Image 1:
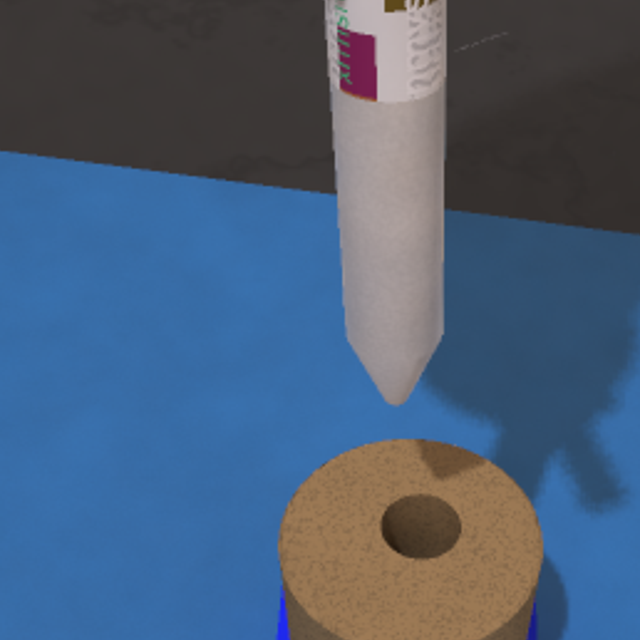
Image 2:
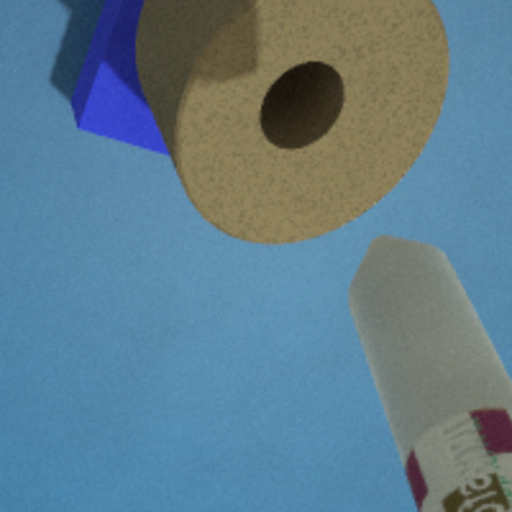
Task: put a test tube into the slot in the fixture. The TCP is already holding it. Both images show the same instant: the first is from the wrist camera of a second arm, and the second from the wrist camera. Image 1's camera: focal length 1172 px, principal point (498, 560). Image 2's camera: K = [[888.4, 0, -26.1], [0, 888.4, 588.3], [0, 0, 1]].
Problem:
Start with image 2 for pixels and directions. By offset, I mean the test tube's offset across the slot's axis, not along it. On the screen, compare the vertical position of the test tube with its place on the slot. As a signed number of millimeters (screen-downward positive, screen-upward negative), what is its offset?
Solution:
+6 mm
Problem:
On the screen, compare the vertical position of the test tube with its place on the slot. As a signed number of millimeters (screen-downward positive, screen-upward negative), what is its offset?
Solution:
+6 mm
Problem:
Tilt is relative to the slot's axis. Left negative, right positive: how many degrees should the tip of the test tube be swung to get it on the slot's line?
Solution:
-7.5°
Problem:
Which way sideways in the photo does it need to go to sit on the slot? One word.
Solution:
left
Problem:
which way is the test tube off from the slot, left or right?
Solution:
right
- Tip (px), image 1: (395, 397)
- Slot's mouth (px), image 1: (421, 526)
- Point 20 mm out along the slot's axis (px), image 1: (423, 463)
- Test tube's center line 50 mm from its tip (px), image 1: (388, 118)
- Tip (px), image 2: (381, 245)
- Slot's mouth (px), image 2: (301, 106)
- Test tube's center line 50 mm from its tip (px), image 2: (458, 427)
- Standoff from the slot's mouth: 43 mm
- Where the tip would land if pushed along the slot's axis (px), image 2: (309, 140)
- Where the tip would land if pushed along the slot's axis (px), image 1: (394, 545)
